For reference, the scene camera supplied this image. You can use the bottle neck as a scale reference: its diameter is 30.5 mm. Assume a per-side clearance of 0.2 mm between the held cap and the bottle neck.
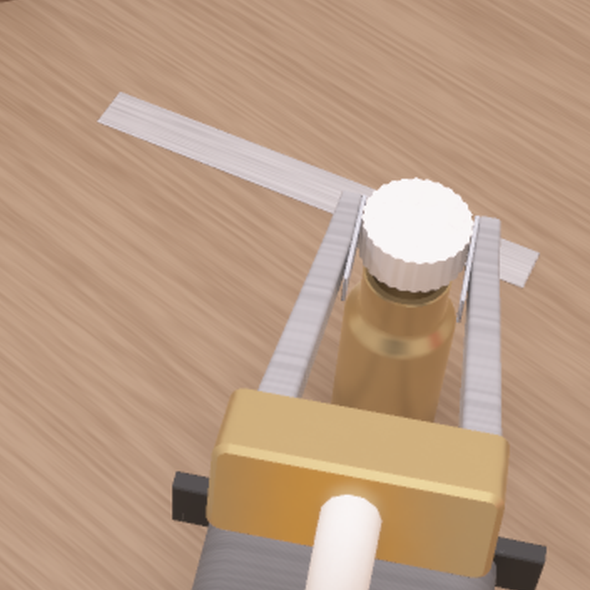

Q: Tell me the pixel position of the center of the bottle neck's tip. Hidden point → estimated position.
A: [408, 270]
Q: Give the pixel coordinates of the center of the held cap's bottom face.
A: [412, 249]
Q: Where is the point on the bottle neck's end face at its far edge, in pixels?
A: [414, 238]
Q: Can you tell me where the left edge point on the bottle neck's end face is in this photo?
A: [365, 263]
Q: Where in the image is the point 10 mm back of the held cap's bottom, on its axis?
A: [416, 230]
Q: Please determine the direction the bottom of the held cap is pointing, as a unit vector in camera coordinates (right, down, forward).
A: [-0.04, 0.61, 0.79]
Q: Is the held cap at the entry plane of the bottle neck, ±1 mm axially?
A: no
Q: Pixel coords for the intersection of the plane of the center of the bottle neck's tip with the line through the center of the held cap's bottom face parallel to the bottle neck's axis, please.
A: [408, 270]
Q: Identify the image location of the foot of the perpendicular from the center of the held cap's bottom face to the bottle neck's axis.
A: [411, 249]
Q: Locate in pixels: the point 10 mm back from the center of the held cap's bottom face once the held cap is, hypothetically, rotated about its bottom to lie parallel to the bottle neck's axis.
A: [415, 230]
